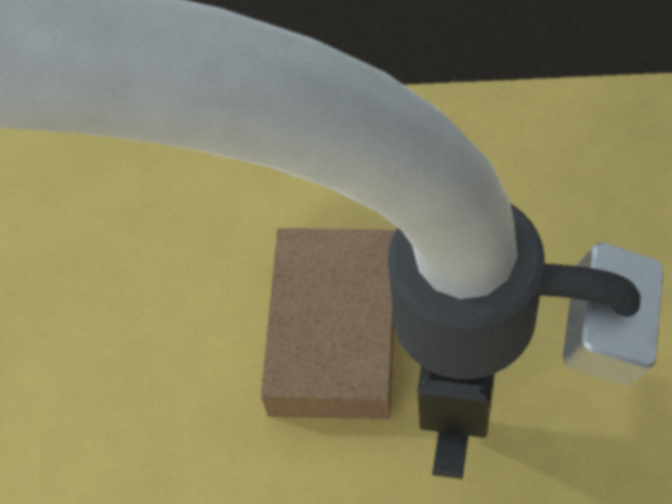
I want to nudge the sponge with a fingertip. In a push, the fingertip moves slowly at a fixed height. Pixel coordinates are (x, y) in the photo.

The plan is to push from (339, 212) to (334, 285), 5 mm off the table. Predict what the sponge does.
It slides along with almost no turn.
